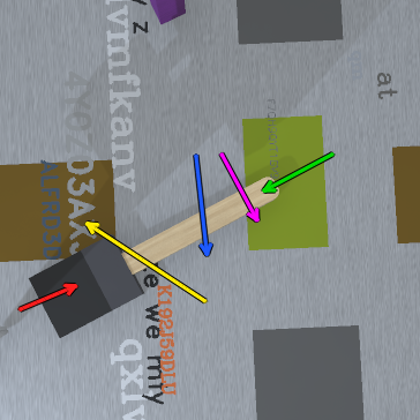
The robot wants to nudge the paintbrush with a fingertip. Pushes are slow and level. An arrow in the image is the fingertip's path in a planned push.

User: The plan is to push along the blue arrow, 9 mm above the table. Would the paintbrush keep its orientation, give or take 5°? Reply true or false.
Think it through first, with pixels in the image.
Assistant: The push goes from (196, 155) to (206, 254).
In the image, it goes mostly down.
The center of mass is at (133, 261).
The push's line passes right of the center of mass.
Pushing down, right of the center of mass, turns it clockwise.
Answer: false
